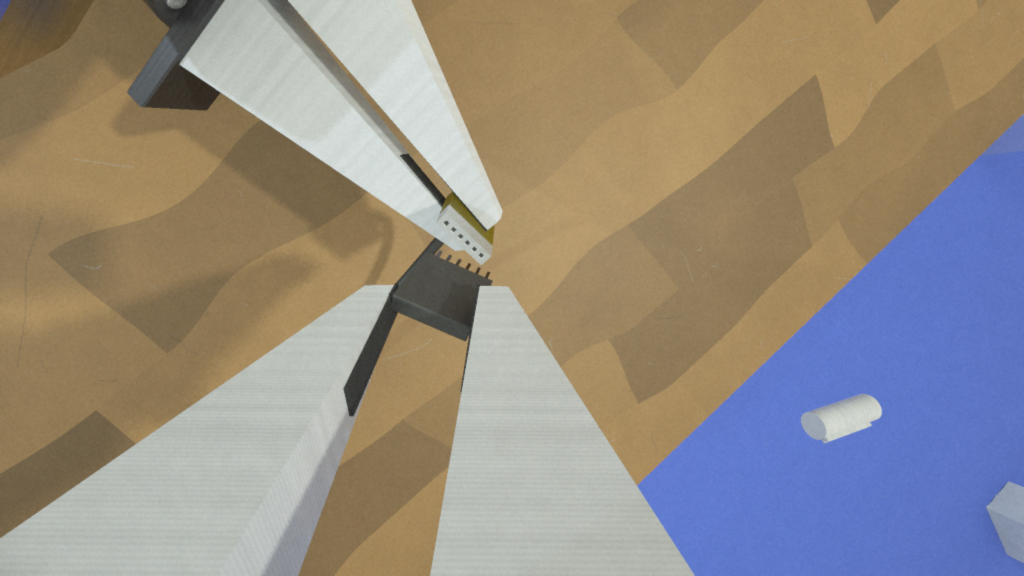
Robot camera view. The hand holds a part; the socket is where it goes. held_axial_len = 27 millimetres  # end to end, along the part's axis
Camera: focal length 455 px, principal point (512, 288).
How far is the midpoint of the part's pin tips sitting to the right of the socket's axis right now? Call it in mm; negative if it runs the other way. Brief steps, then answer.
Tip at (464, 262), socket at (463, 239)
Gap along the axis ≈ 11.4 mm
Pushed straight in, it lands at (468, 244)
Its miss has a component of 5.7 px to the right
Scale that way ≈ 3.79 px/mm
Offset = 5.7 / 3.79 = 1.5 mm
Final answer: 1.5
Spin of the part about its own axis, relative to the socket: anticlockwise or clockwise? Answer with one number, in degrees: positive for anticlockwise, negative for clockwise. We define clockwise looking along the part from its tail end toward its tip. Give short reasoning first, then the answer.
Across its tip, its midline runs from (439, 251) to (490, 273)
Matched to the socket, that would run from (445, 242) to (483, 281)
So it's rolled about 25° anticlockwise
Final answer: 25
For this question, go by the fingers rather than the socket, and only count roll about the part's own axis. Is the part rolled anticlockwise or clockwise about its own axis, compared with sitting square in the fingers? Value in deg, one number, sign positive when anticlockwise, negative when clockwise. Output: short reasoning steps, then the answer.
Across its tip, its midline runs from (439, 251) to (490, 273)
Square in the fingers, that would run from (438, 260) to (491, 264)
So it's rolled about 22° clockwise
Final answer: -22
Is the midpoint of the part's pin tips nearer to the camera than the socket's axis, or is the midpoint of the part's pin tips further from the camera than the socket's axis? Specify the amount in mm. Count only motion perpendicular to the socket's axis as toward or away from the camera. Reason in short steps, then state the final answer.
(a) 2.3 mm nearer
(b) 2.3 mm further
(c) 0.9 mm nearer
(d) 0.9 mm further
Tip at (464, 262), socket at (463, 239)
Gap along the axis ≈ 11.4 mm
Pushed straight in, it lands at (468, 244)
Its miss has a component of 3.0 px further from the camera
Scale that way ≈ 3.46 px/mm
Offset = 3.0 / 3.46 = 0.9 mm
Final answer: d
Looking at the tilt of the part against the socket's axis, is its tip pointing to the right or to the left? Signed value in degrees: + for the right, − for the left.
9
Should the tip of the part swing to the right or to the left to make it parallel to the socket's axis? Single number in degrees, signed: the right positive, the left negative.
-9
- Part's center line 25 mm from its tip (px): (433, 312)
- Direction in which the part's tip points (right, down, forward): [0.15, -0.44, 0.88]
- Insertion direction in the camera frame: [0.00, -0.48, 0.88]
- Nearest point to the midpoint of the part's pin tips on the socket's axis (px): (459, 257)
